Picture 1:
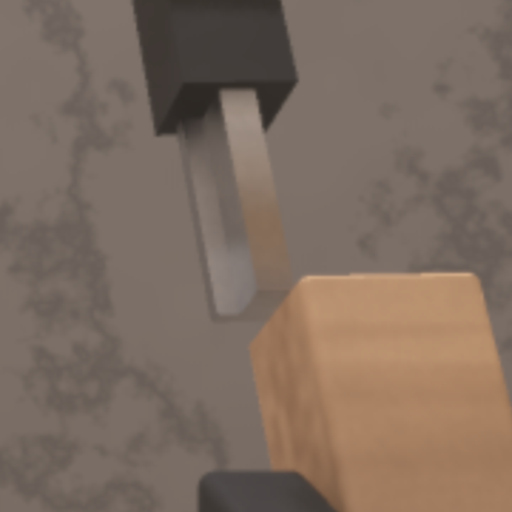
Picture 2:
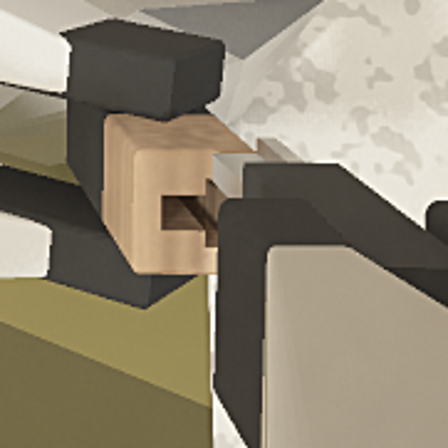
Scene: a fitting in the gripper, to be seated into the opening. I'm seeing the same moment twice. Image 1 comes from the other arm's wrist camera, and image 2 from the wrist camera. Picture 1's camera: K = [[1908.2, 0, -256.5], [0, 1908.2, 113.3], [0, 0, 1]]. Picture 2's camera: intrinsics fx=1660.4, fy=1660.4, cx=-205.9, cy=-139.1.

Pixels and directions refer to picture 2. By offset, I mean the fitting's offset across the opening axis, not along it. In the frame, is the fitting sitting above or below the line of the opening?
Above

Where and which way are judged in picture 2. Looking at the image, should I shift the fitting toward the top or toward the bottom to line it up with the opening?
Shift it toward the bottom of the image.
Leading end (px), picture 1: [263, 306]
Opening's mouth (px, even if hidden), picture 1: [358, 308]
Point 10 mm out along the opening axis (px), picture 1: [330, 179]
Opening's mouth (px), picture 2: [196, 213]
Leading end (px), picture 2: [242, 166]
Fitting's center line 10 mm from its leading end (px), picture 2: [270, 193]
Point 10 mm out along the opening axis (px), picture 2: [221, 242]
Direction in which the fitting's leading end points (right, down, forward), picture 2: [0.01, -0.06, 1.00]
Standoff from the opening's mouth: 2.0 mm
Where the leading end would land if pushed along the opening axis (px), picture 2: [237, 161]
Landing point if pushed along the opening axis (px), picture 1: [268, 331]
